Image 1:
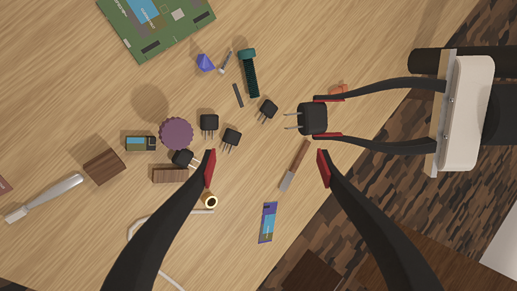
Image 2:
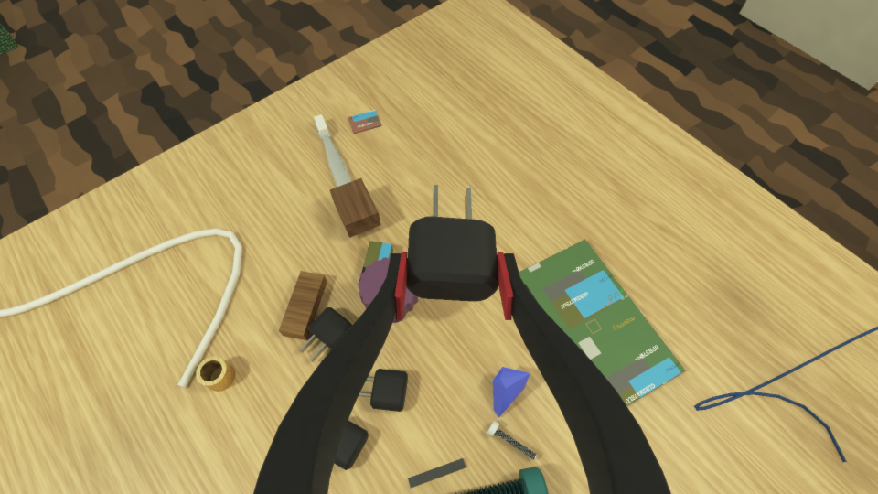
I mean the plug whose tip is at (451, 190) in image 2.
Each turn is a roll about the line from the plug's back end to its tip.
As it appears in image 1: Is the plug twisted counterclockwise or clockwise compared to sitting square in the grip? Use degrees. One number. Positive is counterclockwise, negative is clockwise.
7
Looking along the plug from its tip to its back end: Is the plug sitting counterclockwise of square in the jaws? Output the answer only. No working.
Yes
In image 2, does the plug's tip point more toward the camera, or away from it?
Away
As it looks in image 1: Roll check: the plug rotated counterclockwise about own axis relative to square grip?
Yes
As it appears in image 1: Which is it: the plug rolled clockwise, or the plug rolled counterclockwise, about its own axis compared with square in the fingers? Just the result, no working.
Counterclockwise
